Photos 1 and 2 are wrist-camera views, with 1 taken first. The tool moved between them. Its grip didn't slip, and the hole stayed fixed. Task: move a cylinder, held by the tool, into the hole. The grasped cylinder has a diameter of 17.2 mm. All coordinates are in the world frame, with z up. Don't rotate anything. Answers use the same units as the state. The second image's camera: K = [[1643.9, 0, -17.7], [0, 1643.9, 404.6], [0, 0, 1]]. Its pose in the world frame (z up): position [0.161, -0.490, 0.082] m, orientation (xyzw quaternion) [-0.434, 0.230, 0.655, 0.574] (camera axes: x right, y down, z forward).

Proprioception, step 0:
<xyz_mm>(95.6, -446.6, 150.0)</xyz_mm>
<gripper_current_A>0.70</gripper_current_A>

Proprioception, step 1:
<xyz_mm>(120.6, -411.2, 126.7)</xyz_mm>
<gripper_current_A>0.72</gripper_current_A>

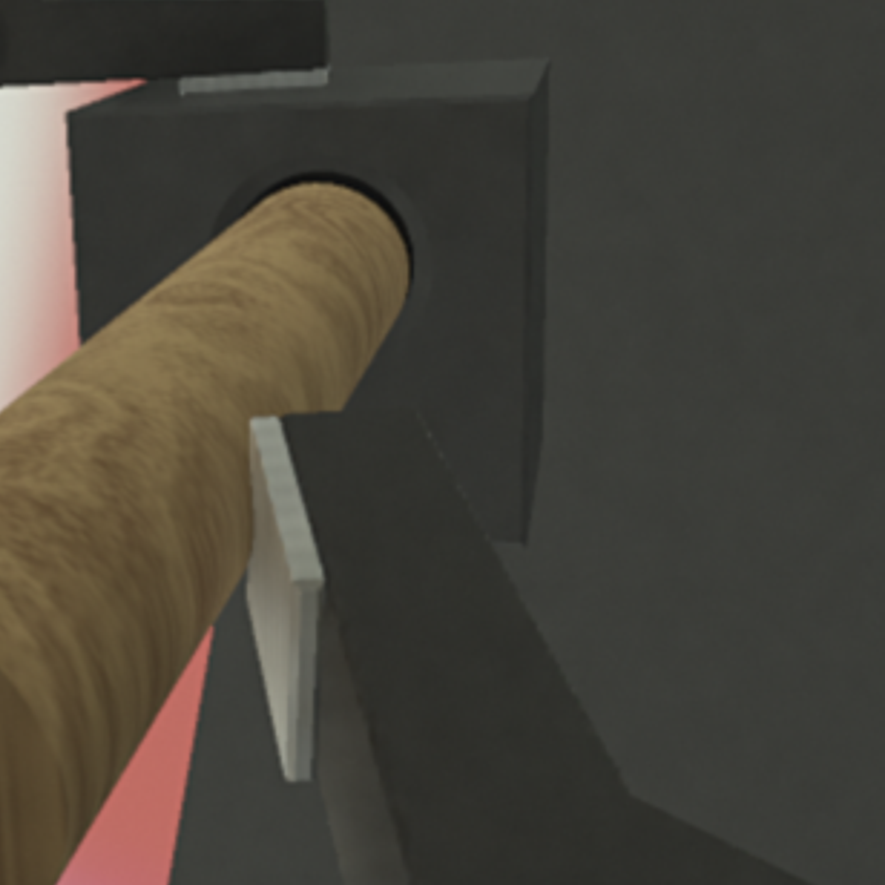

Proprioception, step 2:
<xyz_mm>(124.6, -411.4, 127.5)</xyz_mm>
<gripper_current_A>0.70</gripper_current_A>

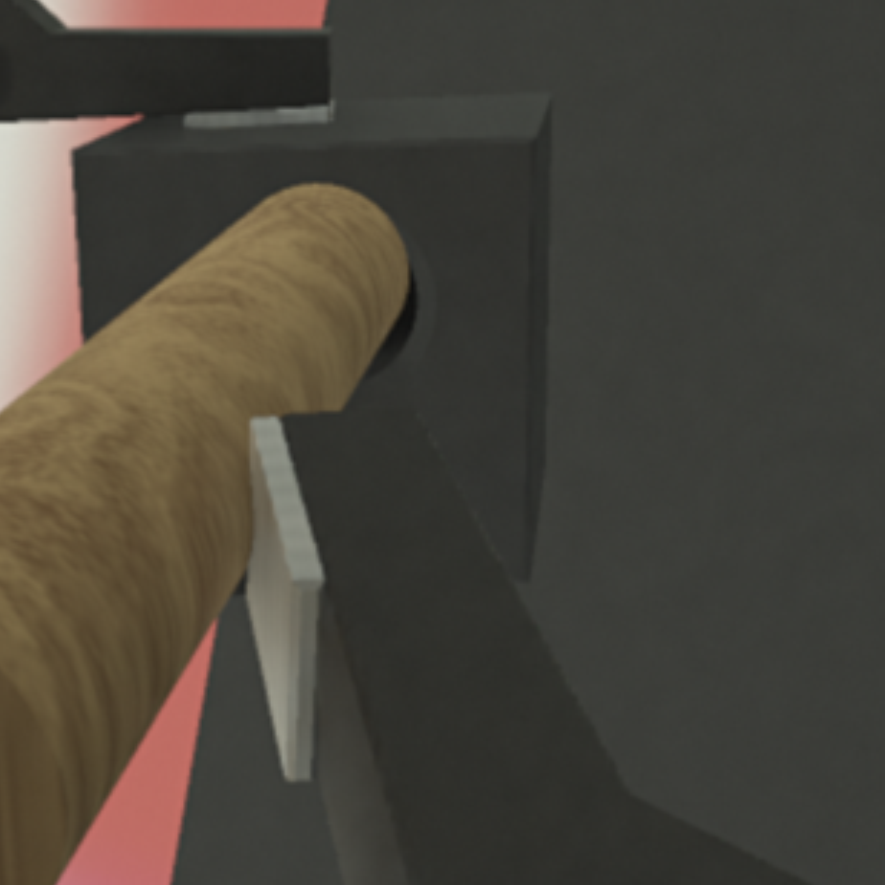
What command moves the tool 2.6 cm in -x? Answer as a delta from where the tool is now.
(-26.0, 0.0, 0.0)
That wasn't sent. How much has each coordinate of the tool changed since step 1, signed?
(4.0, -0.2, 0.8)
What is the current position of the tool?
(124.6, -411.4, 127.5)
